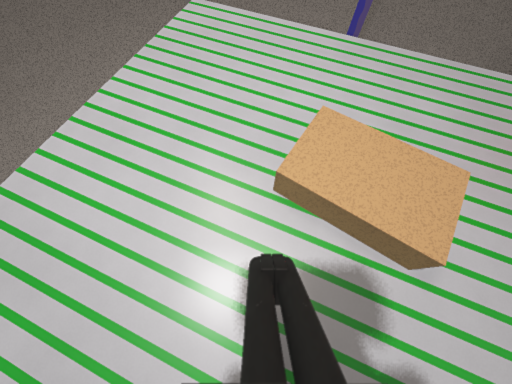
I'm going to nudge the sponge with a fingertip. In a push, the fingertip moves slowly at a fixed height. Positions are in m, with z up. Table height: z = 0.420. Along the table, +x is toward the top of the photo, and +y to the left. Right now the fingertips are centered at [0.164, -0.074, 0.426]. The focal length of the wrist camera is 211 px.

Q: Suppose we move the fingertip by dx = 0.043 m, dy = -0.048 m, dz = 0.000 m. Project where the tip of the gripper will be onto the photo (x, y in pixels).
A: [338, 202]

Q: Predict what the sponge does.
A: It slides along with almost no turn.

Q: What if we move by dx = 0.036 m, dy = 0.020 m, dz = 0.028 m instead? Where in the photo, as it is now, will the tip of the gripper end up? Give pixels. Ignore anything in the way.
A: [236, 196]

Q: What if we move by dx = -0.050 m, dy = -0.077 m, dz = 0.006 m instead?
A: [433, 378]
